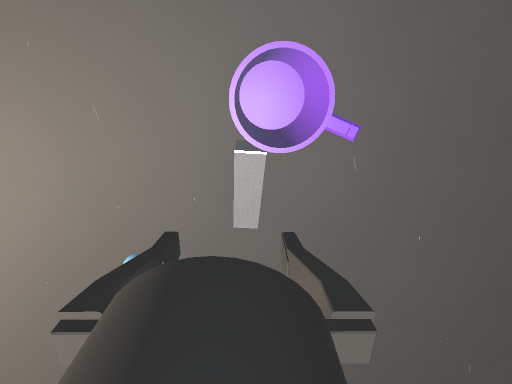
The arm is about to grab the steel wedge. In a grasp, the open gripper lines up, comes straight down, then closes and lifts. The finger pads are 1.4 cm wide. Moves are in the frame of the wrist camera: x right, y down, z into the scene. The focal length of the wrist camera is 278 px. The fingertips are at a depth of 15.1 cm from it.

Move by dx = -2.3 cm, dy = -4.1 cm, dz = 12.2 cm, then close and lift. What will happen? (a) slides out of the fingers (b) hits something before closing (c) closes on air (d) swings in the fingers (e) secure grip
b

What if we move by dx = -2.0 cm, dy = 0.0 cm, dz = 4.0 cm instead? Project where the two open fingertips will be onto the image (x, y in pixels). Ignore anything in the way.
(165, 232) and (246, 232)

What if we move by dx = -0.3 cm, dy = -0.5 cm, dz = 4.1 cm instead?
(191, 225) and (271, 225)
